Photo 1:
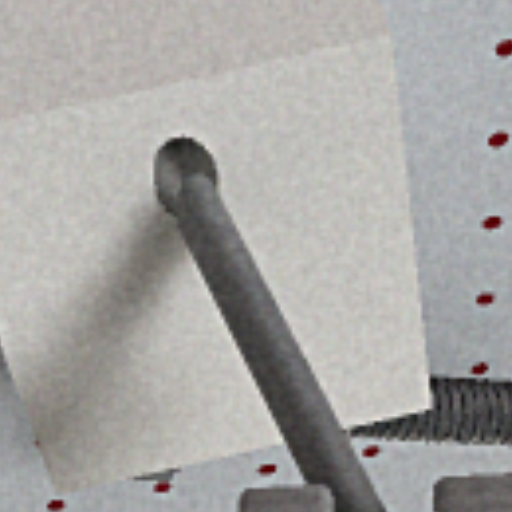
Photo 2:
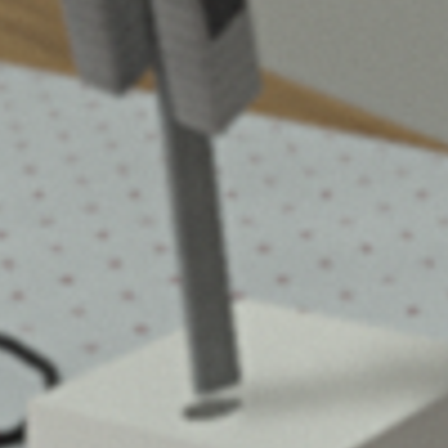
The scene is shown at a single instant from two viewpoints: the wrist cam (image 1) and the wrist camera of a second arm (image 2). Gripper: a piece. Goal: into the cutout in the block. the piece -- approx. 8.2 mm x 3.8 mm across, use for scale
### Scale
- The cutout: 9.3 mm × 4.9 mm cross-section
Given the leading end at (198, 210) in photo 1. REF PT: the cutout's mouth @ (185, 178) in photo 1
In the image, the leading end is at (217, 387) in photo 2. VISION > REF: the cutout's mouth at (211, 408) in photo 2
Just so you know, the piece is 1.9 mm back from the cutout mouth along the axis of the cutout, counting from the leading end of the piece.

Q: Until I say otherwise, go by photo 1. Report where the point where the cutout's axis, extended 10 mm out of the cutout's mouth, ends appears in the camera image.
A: (206, 273)
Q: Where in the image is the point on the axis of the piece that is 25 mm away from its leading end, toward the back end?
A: (320, 449)
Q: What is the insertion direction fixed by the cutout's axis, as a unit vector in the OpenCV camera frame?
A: [-0.19, -0.72, 0.67]
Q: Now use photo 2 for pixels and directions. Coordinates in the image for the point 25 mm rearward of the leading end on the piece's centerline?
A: (190, 164)
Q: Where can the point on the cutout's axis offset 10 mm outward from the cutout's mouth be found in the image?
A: (215, 322)
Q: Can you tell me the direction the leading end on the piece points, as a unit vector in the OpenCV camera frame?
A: [0.13, 0.97, 0.18]
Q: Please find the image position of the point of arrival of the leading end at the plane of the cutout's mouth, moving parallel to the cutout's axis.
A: (217, 403)
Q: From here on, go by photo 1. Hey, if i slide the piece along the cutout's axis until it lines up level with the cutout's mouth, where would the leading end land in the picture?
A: (194, 193)
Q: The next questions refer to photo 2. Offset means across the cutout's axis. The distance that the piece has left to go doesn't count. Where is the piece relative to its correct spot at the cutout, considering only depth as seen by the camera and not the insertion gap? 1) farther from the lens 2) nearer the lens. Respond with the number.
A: 1
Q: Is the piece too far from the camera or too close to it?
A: Too far from the camera, by 1.8 mm.
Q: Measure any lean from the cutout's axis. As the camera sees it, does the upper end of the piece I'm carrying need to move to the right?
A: Yes
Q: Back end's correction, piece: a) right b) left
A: a
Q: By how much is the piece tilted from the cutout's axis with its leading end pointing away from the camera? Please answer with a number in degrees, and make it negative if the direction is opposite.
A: -6
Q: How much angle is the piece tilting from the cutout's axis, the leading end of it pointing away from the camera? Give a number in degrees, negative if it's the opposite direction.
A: -6
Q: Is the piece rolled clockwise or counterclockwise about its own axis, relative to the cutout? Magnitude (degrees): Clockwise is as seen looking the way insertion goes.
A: clockwise, 3°
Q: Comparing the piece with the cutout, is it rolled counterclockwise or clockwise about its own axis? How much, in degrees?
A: clockwise, 3°
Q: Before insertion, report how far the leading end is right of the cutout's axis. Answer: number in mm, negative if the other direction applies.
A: 0.6
